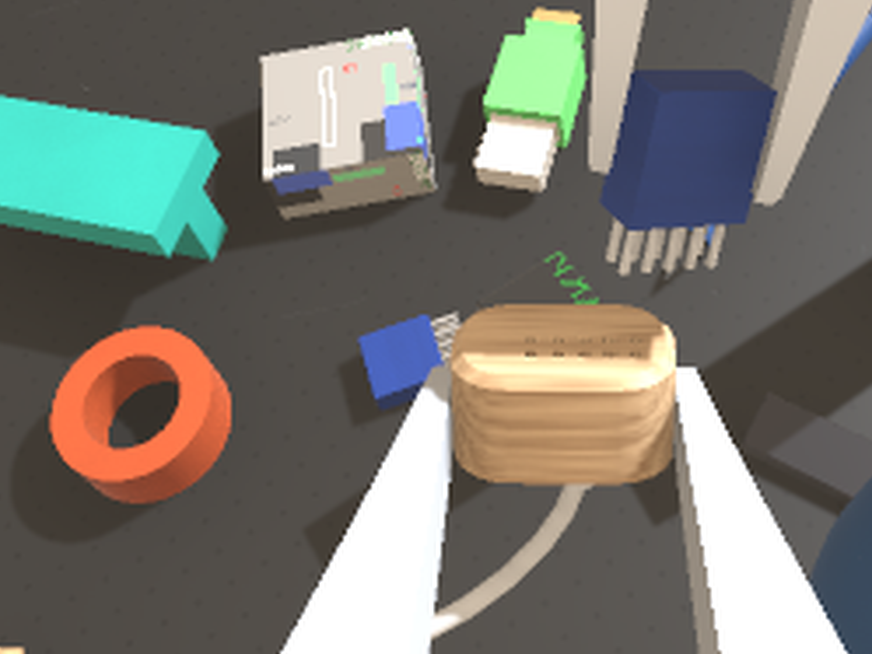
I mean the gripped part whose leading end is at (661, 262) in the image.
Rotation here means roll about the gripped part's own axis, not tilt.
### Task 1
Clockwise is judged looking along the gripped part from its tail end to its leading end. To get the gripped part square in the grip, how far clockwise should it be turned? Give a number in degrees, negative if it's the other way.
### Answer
31
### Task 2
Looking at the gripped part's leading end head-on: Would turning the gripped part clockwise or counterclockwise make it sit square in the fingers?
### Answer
Counterclockwise
